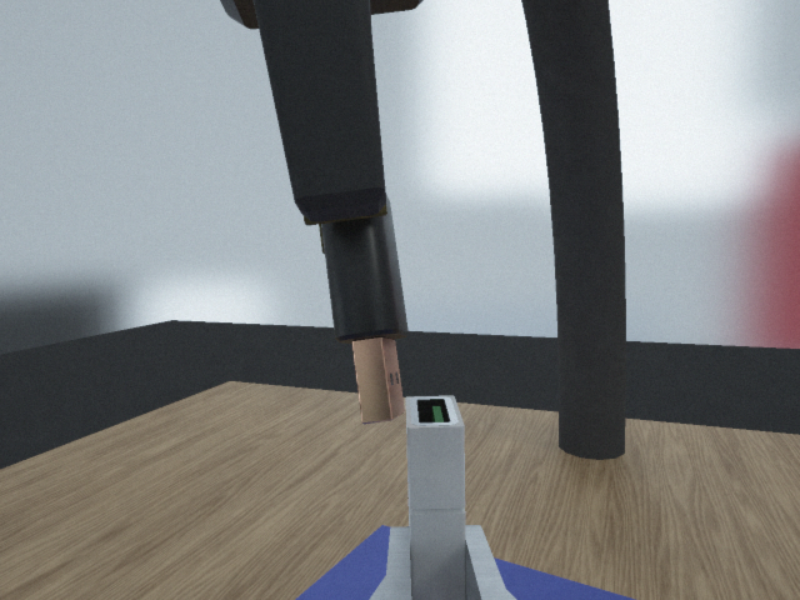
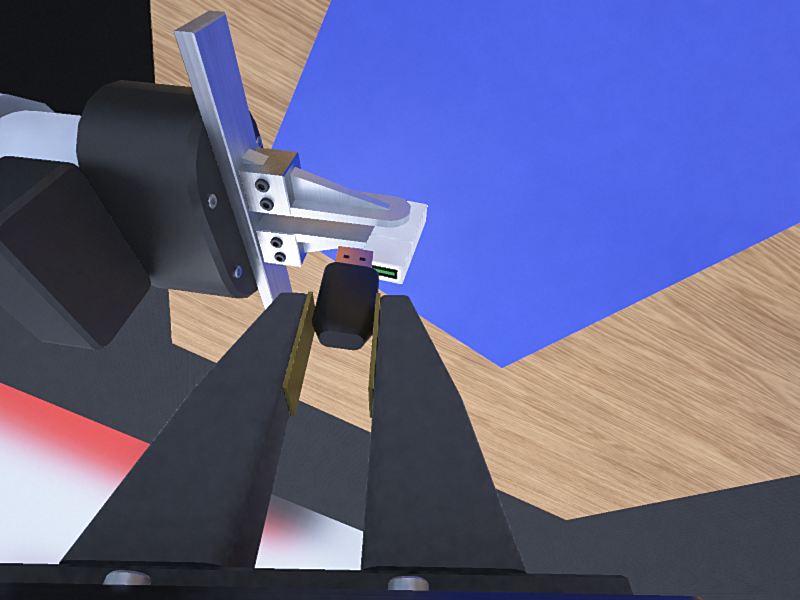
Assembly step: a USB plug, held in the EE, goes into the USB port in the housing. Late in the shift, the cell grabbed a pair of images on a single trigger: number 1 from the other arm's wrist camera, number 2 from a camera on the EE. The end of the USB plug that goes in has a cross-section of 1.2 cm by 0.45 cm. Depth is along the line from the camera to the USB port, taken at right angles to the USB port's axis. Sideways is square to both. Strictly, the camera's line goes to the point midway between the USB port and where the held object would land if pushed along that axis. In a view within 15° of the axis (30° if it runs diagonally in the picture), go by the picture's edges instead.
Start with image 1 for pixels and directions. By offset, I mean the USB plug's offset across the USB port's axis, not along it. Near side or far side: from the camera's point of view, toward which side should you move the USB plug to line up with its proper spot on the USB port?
Far side

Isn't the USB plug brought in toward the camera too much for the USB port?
Yes

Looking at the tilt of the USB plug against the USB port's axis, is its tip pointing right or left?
Right

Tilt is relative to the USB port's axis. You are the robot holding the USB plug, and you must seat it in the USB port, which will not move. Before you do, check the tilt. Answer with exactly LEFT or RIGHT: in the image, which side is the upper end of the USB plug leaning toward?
LEFT

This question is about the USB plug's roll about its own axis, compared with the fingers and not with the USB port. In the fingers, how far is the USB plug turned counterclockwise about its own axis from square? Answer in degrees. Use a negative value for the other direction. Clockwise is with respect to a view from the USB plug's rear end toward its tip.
-9

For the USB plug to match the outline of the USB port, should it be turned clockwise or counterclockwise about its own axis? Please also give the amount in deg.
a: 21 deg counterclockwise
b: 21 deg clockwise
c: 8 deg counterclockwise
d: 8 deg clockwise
c

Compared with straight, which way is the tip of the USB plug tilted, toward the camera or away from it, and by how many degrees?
Toward the camera, 14°

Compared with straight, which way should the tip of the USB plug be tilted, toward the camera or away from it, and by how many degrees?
Away from the camera, 14°

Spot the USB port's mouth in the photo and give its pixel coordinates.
[432, 410]

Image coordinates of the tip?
[385, 418]

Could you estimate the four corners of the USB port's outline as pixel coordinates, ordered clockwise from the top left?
[416, 399], [444, 398], [450, 422], [419, 423]

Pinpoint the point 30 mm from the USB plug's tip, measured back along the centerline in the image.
[359, 226]

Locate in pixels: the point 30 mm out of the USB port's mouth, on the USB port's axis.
[428, 228]

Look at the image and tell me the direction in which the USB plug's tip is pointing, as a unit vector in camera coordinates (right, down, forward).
[0.14, 0.98, -0.13]

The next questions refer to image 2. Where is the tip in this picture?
[355, 253]

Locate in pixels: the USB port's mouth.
[380, 271]

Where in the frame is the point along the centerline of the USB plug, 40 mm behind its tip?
[341, 339]

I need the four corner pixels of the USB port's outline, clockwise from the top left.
[363, 262], [397, 269], [397, 279], [364, 272]

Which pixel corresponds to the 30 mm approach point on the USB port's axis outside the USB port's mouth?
[352, 336]

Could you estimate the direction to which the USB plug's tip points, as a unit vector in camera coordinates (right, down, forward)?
[0.01, -0.67, 0.75]

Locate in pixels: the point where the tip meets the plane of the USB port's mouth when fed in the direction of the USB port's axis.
[357, 250]

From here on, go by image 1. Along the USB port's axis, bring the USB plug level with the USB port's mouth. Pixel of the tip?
[385, 429]

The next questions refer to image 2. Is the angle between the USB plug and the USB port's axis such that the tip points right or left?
Left

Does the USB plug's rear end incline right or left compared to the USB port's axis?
Right
